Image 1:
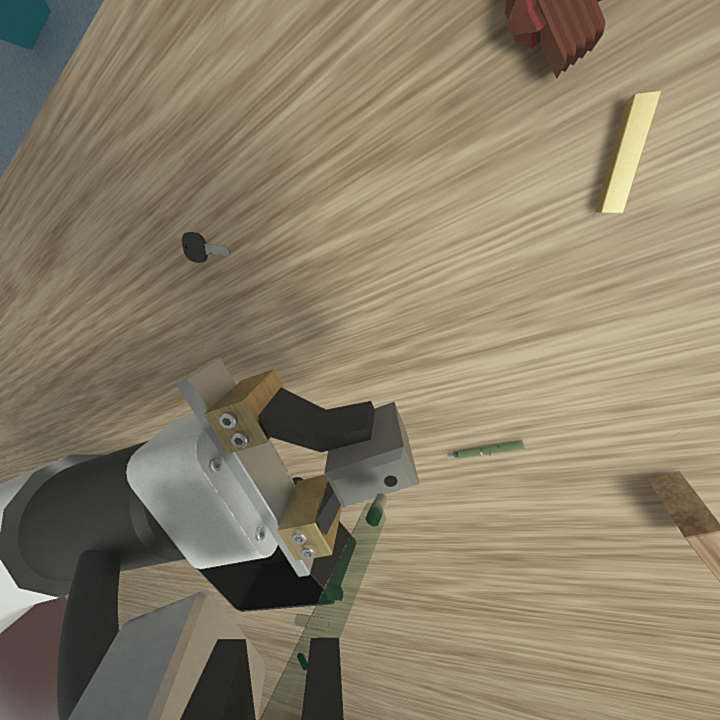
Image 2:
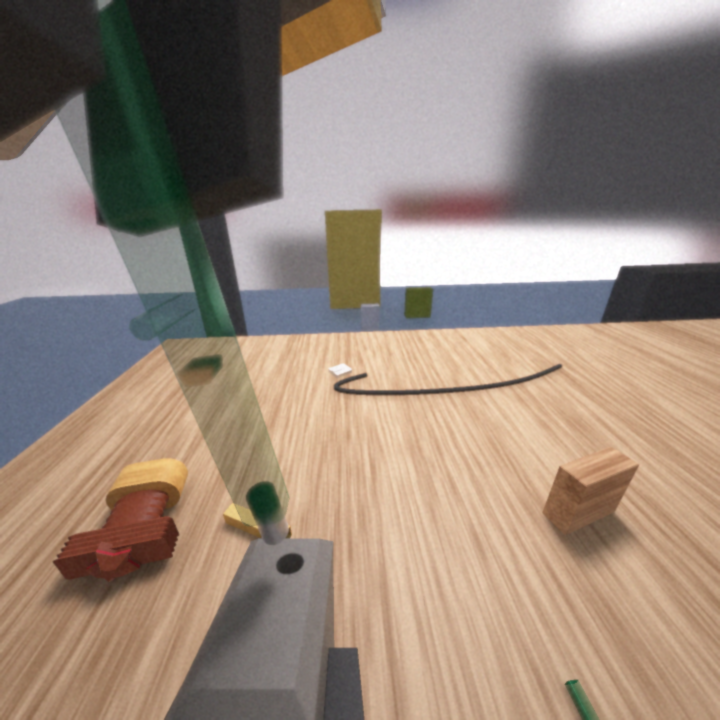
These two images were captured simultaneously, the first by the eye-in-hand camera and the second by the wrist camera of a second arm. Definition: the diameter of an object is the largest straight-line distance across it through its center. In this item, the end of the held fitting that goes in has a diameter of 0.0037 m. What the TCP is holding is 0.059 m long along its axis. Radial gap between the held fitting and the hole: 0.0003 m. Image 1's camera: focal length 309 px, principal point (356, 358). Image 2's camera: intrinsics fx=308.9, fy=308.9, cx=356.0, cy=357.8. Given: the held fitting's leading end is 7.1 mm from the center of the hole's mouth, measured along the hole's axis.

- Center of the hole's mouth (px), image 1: (390, 481)
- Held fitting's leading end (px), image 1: (381, 498)
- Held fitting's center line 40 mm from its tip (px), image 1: (309, 661)
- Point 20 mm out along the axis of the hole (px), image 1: (397, 538)
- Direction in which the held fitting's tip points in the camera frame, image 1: [0.38, -0.30, 0.88]
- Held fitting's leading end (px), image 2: (276, 532)
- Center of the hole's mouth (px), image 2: (290, 563)
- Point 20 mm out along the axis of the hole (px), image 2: (286, 438)
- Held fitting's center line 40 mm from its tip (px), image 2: (159, 235)
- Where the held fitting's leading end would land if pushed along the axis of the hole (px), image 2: (277, 578)
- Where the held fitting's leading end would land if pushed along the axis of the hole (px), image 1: (380, 481)
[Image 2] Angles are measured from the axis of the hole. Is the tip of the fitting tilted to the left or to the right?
The tip is tilted to the right.
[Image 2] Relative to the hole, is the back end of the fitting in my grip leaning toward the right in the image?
No
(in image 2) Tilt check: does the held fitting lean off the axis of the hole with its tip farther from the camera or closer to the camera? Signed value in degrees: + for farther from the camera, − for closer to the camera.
17
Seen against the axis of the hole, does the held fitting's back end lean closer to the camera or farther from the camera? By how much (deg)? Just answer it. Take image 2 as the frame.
Closer, 17°
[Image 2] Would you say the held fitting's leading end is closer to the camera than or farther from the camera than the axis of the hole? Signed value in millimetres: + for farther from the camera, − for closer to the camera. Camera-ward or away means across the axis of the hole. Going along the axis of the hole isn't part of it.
-2.5
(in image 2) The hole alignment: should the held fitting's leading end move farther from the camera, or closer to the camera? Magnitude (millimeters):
Farther, 2.5 mm
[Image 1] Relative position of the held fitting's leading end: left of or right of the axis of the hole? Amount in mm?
Left, 3.1 mm
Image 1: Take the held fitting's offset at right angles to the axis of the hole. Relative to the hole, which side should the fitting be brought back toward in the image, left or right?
Right
